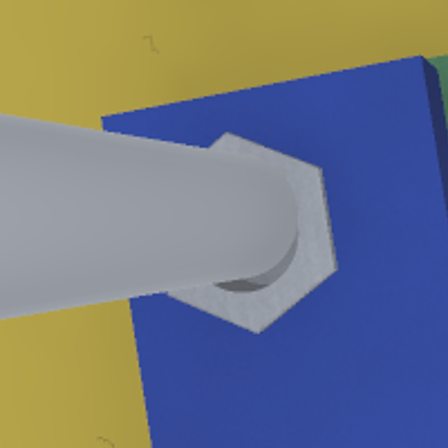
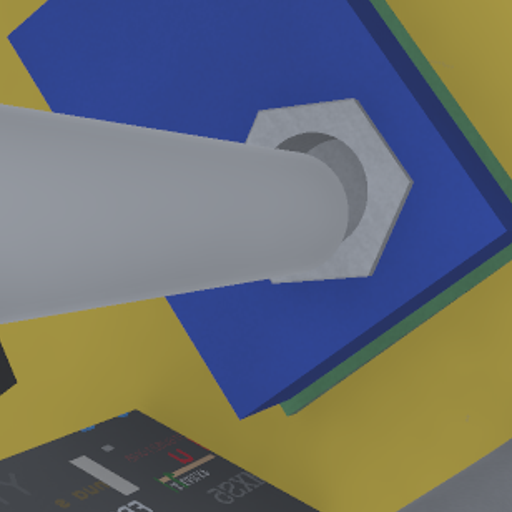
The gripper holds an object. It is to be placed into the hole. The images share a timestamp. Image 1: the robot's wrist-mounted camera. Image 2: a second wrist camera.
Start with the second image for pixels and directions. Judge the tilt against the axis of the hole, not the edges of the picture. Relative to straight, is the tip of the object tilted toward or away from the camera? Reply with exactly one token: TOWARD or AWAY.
AWAY
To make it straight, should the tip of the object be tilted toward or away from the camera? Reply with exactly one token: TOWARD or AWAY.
TOWARD
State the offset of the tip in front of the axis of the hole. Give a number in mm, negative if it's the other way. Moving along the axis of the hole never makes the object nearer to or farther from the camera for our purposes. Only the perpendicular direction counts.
-0.4
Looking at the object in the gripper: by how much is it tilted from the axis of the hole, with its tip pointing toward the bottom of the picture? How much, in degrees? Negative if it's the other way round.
-0.4
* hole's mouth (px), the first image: (240, 232)
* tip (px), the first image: (238, 216)
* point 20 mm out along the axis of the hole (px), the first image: (198, 238)
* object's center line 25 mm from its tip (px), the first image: (174, 216)
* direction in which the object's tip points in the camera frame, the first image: [0.26, 0.02, 0.96]
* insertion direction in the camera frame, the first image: [0.23, -0.01, 0.97]
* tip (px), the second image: (289, 212)
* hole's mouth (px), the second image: (311, 191)
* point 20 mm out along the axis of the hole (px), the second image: (260, 188)
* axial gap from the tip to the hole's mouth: 7.5 mm
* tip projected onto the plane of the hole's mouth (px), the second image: (307, 213)
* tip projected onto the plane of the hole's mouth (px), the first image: (253, 215)
